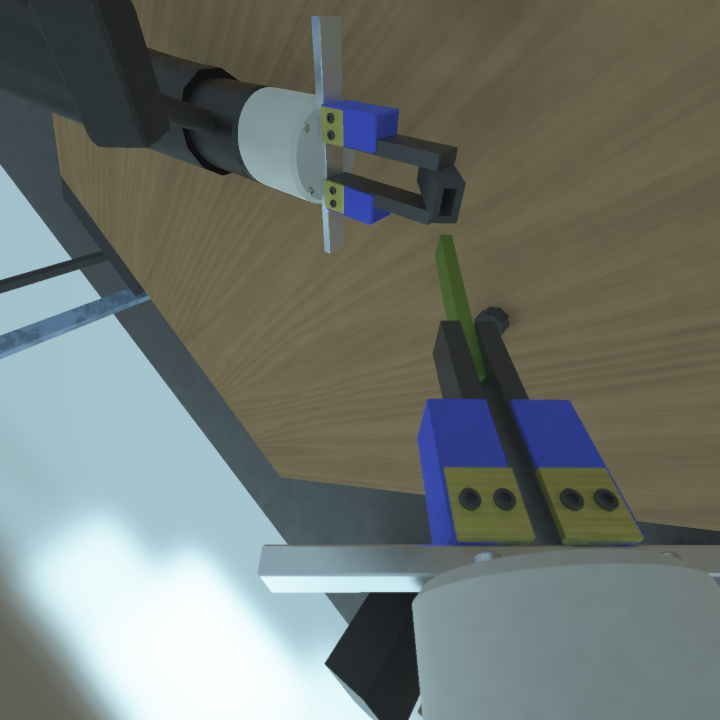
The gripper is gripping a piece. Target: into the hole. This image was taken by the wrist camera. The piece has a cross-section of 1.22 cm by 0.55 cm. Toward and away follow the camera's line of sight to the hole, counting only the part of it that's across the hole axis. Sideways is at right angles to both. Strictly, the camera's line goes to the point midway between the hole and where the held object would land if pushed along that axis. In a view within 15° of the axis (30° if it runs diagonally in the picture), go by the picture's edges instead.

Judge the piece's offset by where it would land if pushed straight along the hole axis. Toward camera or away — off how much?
10.8 mm away from the camera.
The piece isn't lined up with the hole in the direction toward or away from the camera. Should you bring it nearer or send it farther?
Nearer
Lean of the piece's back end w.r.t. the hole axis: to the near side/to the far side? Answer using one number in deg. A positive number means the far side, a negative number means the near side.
10.5
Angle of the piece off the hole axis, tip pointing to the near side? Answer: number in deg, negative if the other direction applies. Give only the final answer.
10.5
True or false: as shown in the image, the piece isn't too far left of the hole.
False
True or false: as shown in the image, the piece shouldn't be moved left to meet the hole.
True
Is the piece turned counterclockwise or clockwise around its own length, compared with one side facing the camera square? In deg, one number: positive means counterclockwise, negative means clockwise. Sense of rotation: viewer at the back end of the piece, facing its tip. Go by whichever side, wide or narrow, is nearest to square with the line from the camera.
-22.3
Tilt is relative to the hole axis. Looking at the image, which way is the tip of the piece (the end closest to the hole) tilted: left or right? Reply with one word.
right
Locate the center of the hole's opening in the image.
(447, 203)
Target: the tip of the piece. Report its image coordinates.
(442, 245)
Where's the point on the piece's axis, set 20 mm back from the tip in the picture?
(449, 274)
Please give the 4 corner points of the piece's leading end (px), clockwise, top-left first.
(440, 234), (451, 234), (445, 255), (434, 255)
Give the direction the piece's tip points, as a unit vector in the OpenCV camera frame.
[-0.01, -0.84, 0.54]
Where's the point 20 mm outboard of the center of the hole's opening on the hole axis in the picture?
(456, 220)
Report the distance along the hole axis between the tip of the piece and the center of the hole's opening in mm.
15.0 mm
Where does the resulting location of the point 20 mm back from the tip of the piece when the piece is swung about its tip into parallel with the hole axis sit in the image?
(450, 267)
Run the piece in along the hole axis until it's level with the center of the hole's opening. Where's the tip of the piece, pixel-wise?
(437, 231)
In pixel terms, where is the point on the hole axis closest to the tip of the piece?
(454, 216)
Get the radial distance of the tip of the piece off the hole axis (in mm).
14.3
